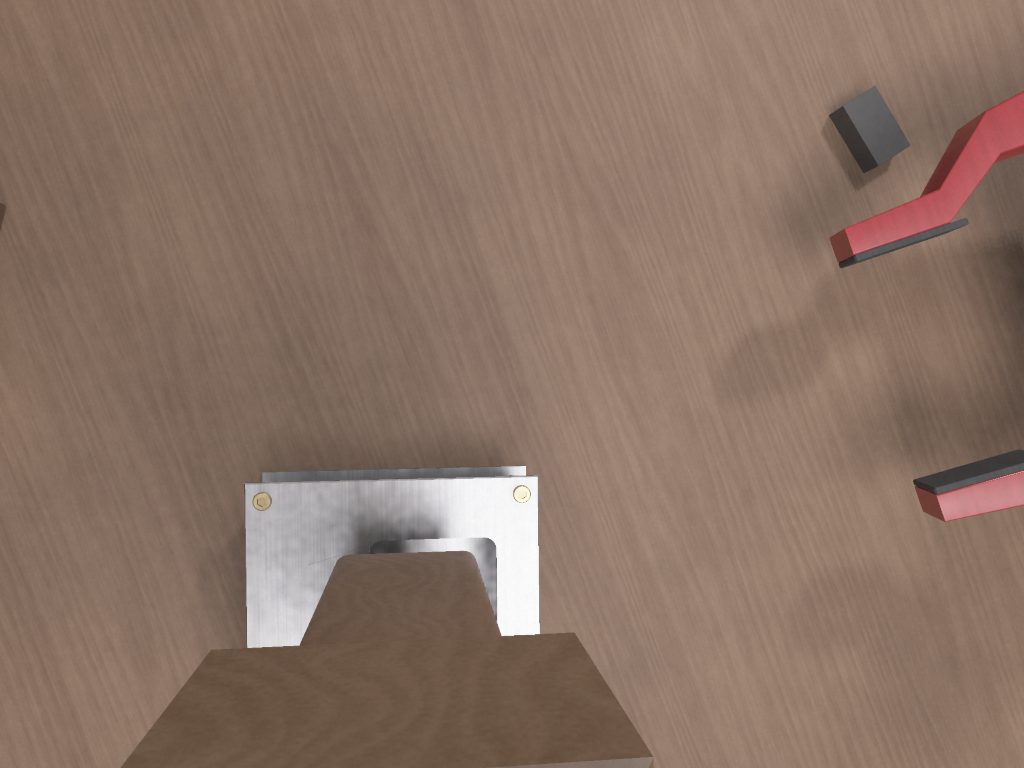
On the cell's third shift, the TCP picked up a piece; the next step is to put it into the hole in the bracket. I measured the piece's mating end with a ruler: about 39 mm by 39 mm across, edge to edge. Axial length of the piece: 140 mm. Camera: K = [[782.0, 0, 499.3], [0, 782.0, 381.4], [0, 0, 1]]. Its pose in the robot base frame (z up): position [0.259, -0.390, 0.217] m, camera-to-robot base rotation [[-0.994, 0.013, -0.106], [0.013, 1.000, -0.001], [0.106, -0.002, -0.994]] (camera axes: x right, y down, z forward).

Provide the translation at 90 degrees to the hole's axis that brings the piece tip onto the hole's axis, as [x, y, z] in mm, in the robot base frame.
[-8.0, 1.7, 0.0]

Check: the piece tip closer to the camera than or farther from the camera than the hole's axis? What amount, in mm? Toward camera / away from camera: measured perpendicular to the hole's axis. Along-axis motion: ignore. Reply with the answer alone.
closer, 2 mm

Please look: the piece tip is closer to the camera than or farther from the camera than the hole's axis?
closer

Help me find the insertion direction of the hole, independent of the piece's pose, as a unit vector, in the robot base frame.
[0.00, 0.00, -1.00]

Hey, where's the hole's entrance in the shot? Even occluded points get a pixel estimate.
[434, 602]

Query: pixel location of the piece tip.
[407, 623]

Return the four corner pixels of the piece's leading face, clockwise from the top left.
[334, 555], [476, 550], [478, 689], [336, 697]

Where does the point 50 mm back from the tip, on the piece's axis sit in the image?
[404, 694]

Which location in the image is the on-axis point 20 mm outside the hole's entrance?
[435, 622]

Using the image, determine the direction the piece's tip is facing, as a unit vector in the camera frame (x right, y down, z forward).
[-0.11, 0.00, 0.99]

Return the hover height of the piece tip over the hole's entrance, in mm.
25 mm

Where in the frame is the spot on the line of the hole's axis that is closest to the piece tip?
[436, 627]

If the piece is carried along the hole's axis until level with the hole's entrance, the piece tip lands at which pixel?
[408, 598]

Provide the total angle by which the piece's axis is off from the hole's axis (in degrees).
0°

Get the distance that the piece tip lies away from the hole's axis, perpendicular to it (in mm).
8 mm
